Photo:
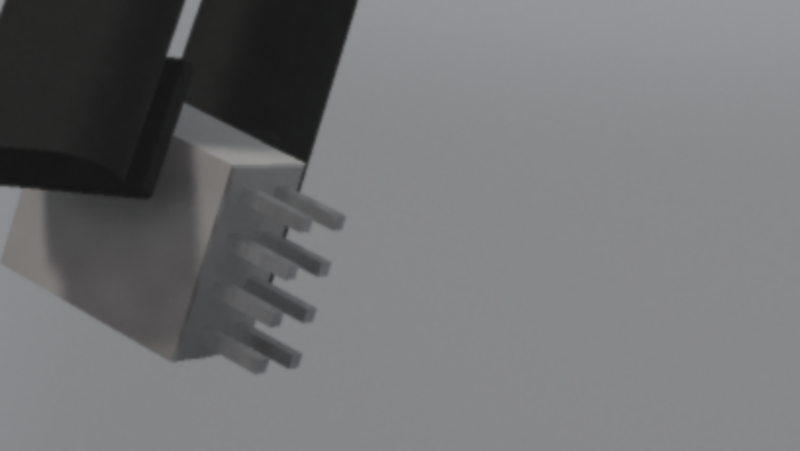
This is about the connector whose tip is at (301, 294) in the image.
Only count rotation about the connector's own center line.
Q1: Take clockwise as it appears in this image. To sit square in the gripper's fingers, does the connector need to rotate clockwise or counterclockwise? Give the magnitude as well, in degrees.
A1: Clockwise, 26°
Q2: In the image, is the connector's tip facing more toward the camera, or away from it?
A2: Toward
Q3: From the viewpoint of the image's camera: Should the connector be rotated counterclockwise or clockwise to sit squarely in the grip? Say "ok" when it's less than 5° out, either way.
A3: Clockwise
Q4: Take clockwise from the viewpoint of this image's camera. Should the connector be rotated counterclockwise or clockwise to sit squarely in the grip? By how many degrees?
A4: Clockwise, 26°
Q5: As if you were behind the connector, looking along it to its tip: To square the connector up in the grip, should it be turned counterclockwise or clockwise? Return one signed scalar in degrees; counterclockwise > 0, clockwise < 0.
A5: 26
